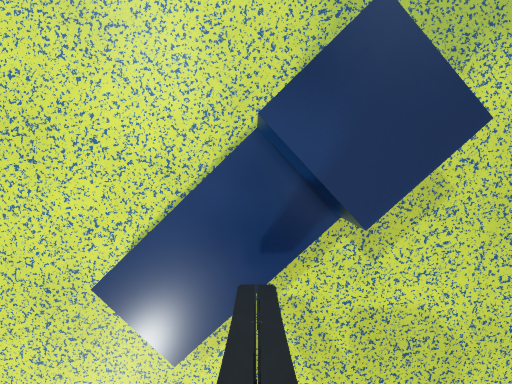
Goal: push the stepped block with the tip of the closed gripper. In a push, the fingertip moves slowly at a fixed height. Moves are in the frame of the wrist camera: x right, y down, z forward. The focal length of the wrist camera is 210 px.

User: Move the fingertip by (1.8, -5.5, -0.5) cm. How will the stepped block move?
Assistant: It slides along with almost no turn.

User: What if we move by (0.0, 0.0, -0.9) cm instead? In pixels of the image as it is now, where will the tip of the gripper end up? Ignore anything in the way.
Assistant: (256, 300)
